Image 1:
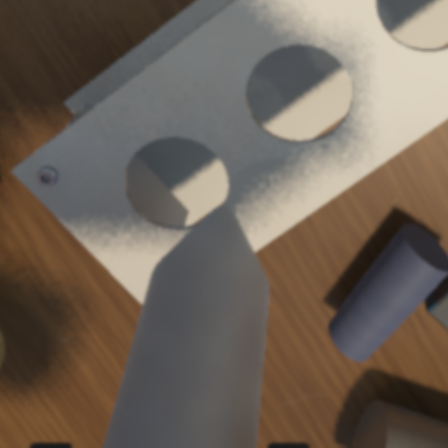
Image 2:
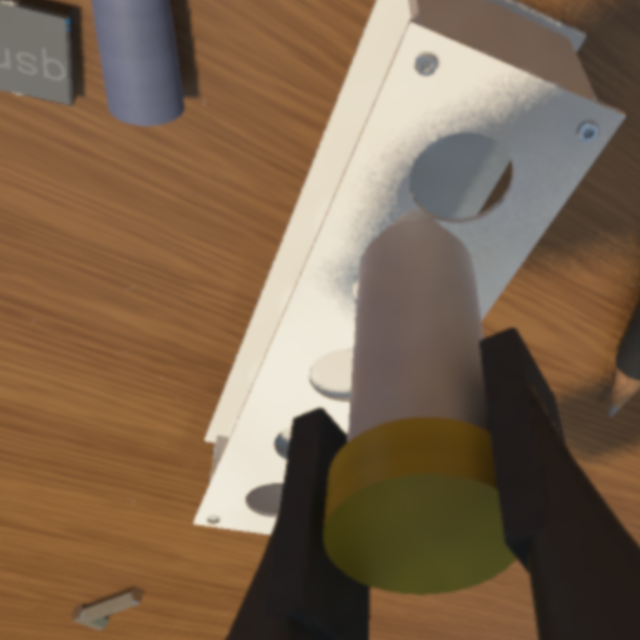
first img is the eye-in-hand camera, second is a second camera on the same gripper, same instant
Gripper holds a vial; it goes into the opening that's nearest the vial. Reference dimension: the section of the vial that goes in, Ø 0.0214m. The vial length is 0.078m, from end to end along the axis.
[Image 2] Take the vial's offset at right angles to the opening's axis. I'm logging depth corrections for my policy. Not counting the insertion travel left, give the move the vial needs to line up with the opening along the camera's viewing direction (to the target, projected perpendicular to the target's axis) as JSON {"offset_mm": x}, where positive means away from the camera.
{"offset_mm": -1.4}

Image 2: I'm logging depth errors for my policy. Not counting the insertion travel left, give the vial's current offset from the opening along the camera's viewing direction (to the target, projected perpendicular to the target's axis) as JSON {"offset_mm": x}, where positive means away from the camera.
{"offset_mm": 1.4}

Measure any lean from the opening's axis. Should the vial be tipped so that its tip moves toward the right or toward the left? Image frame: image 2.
Its tip should move toward the left.

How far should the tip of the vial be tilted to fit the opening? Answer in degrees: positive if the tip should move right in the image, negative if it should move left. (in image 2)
-2.1°

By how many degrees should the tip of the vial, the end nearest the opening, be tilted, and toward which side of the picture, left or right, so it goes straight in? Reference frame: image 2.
2.1° to the left

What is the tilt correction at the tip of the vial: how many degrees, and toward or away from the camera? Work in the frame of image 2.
7.5° toward the camera

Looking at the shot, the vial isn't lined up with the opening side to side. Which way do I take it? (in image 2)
Right

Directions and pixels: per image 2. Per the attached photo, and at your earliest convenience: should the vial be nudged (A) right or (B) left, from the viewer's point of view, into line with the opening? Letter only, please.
A
